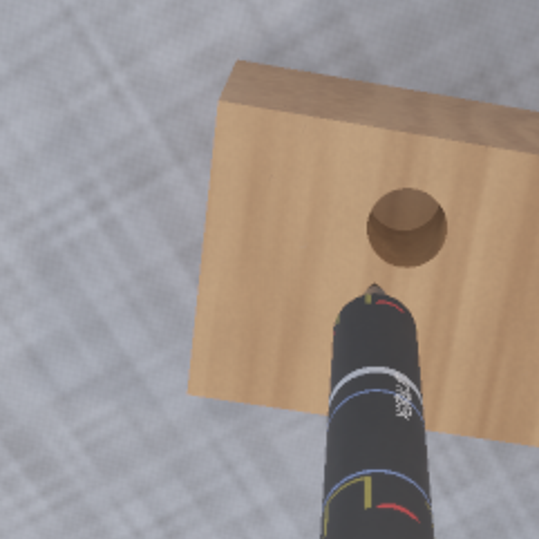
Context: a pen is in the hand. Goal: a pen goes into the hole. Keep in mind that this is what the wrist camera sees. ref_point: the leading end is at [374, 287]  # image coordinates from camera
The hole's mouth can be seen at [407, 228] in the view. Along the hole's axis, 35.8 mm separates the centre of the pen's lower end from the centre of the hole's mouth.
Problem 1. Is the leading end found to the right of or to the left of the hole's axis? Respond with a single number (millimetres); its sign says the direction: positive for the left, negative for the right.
5

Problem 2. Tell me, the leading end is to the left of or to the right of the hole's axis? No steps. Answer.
left

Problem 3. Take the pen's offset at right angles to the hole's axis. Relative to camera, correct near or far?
Far

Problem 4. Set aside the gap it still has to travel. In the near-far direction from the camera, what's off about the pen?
It's too near the camera.

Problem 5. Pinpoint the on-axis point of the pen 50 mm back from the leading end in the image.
[376, 443]

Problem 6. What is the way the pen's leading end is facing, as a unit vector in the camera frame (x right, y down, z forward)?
[-0.02, -0.48, 0.88]

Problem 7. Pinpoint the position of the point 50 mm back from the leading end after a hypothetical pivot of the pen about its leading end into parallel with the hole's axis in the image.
[376, 443]

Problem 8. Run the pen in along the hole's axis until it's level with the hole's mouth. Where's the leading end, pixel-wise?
[373, 213]
